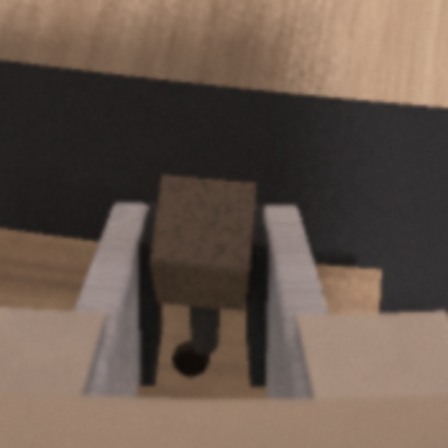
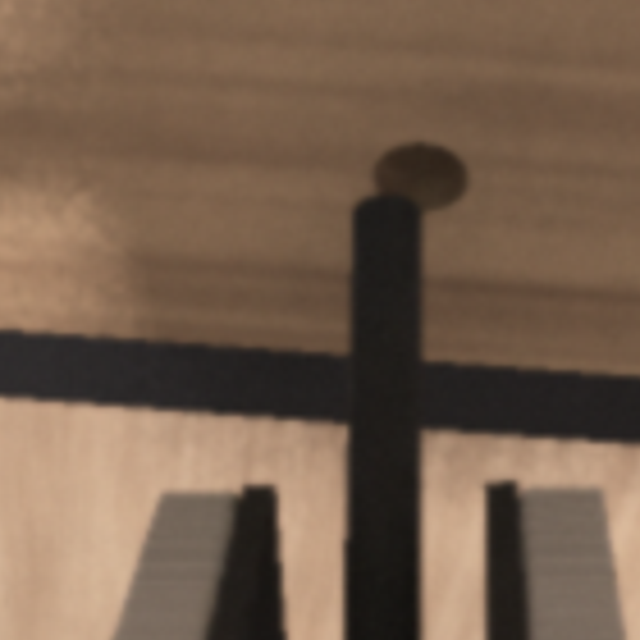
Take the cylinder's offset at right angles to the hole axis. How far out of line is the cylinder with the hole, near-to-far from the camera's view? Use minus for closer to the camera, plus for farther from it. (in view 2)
+3.3 mm

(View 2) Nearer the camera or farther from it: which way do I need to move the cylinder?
Nearer the camera.

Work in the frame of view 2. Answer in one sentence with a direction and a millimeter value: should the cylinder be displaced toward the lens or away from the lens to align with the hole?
It should be displaced 3.3 mm toward the lens.

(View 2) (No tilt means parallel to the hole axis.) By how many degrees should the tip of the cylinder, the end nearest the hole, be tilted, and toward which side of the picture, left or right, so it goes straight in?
3° to the right

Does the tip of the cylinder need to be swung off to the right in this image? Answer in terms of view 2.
Yes.

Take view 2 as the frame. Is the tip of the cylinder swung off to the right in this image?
No.

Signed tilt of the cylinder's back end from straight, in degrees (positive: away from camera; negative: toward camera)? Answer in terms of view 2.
+9°

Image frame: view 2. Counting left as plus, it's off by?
2.1 mm
